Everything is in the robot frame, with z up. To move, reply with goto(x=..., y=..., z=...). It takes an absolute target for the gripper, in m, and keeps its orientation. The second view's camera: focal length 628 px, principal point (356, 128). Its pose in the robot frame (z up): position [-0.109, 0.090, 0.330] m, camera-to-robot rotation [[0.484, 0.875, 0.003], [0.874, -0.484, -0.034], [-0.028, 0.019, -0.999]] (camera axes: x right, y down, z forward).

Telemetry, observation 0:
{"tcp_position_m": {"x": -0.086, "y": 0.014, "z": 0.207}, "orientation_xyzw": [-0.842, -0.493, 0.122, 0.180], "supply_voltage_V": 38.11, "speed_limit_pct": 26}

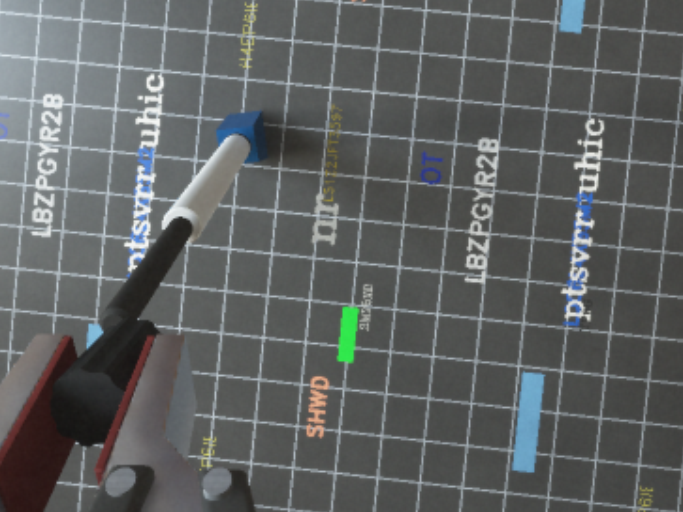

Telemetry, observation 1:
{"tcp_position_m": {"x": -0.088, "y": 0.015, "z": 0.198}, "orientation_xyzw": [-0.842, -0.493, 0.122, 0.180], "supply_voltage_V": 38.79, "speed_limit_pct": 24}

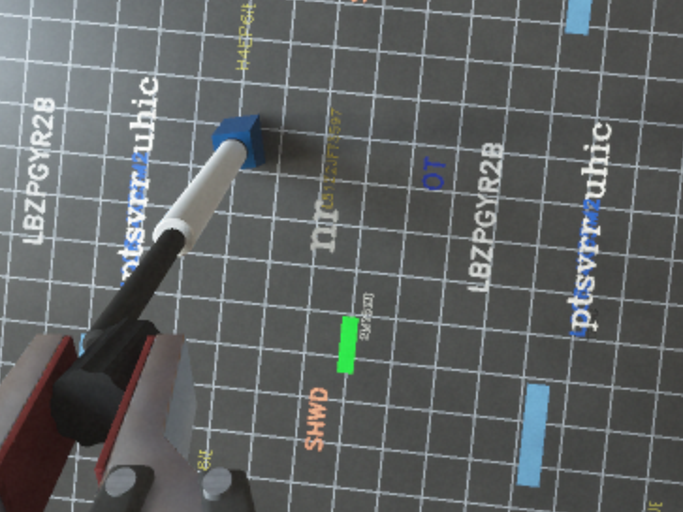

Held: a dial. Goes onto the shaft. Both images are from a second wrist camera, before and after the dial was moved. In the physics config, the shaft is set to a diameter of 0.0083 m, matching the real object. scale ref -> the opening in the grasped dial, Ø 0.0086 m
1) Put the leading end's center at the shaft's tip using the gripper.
goto(x=-0.092, y=0.007, z=0.197)
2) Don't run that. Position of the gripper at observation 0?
{"x": -0.086, "y": 0.014, "z": 0.207}
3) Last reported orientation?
[-0.842, -0.493, 0.122, 0.180]
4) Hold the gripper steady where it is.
goto(x=-0.088, y=0.015, z=0.198)
